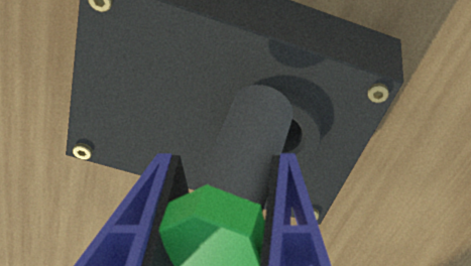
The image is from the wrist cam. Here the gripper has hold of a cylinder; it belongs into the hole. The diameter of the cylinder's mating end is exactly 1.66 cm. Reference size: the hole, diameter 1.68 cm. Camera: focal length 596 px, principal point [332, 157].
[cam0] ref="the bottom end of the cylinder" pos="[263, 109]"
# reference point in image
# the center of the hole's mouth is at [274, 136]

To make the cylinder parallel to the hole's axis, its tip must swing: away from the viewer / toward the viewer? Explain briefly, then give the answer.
If it were straight, the cylinder would be seen about 41° from end-on
It's seen about 43° from end-on
Its tail end leans 43 - 41 = 2° away from the viewer, so its tip points toward the viewer
Final answer: away
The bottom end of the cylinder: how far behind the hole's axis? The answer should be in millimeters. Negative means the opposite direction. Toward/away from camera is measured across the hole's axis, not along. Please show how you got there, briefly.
Tip at [263, 109], hole at [274, 136]
Gap along the axis ≈ 6.4 mm
Pushed straight in, it lands at [266, 94]
Its miss has a component of 39.4 px toward the viewer
Scale that way ≈ 2.6 px/mm
Offset = 39.4 / 2.6 = 15.2 mm
Final answer: -15.2
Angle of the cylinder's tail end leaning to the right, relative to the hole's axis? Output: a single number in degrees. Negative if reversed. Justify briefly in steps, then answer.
Tip at [263, 109]
30 mm back along its center line: [233, 189]
If it were straight, that would be at [247, 189]
The difference has a component of 13.8 px to the left
At about 4.25 px/mm, that's 13.8 / 4.25 = 3.2 mm
Its tail end leans asin(3.2 / 30) = 6° that way, so its tip points to the right
Final answer: -6
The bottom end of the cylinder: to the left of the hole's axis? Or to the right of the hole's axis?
left
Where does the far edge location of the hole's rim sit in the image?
[270, 155]
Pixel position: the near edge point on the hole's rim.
[278, 115]
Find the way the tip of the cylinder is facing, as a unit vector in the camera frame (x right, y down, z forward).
[0.15, -0.69, 0.71]
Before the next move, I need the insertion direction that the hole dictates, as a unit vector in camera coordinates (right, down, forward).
[0.04, -0.70, 0.72]
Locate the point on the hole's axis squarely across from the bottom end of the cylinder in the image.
[271, 150]
